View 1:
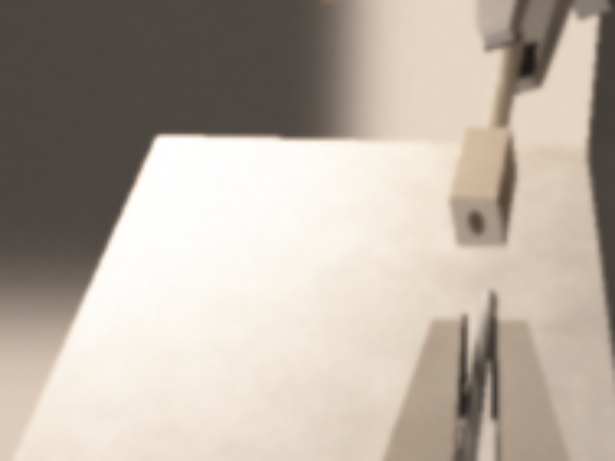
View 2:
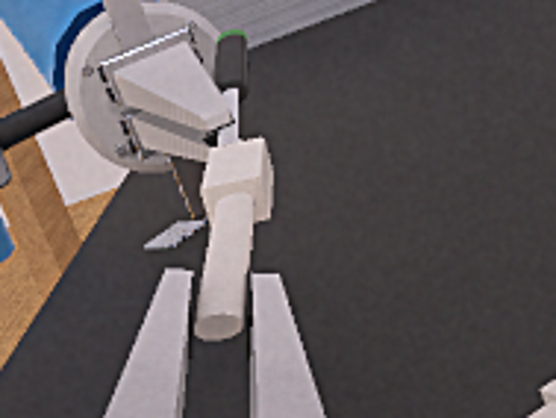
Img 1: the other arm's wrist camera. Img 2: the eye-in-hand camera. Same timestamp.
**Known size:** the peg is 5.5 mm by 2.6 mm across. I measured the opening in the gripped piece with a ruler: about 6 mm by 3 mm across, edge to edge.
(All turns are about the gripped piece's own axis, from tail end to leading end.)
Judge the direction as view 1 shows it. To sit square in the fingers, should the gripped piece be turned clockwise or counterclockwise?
counterclockwise

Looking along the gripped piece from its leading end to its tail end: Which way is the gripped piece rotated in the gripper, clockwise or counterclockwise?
clockwise

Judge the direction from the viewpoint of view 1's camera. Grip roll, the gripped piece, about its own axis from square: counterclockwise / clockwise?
clockwise
